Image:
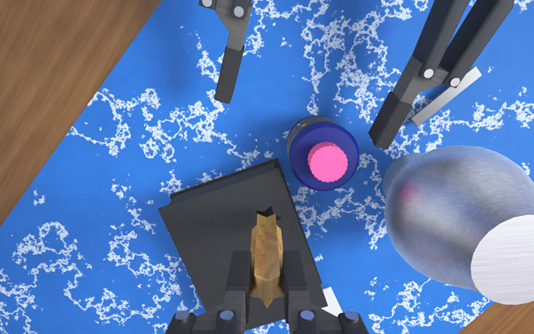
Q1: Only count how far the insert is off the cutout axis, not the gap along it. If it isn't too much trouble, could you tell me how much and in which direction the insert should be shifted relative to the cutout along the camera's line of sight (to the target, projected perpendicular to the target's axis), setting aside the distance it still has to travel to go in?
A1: 1.8 mm away from the camera
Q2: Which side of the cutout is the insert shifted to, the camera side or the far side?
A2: The camera side, 1.8 mm.
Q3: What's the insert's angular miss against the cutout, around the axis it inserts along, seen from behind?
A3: 19 degrees clockwise
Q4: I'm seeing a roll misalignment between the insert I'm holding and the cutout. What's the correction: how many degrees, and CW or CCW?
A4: 19° CCW
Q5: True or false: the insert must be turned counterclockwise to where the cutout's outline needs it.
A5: True
